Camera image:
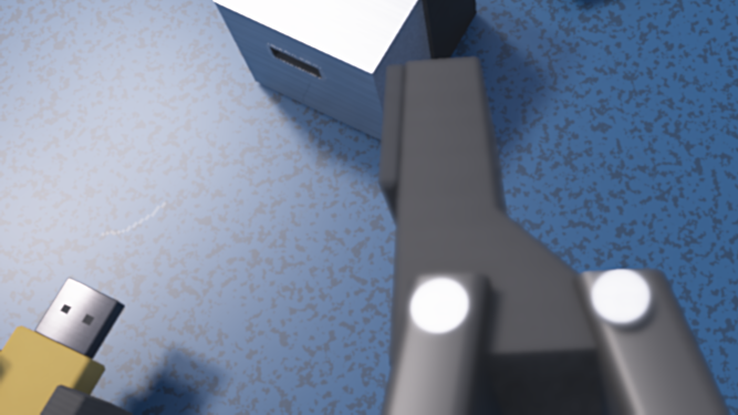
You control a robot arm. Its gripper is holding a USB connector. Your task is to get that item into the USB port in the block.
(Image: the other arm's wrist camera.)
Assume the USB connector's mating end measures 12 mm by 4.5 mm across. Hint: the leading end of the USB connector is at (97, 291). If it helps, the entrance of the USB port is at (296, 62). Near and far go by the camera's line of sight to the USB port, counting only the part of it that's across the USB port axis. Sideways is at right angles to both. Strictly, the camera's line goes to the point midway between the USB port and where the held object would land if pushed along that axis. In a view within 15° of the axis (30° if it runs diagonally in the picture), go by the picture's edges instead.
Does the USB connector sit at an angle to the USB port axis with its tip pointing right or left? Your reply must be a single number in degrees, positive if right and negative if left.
-2

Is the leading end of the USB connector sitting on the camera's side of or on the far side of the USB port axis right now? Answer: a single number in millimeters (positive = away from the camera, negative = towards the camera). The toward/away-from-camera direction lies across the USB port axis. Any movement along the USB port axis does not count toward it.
4.0

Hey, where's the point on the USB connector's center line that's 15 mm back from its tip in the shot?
(54, 359)

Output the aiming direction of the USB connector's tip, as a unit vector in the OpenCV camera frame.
[0.41, -0.84, 0.36]

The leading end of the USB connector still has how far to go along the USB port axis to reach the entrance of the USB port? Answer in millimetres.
62.5 mm

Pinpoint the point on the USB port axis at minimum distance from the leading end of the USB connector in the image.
(133, 310)

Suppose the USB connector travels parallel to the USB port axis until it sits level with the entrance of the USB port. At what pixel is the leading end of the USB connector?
(262, 47)

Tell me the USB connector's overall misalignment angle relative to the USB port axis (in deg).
2
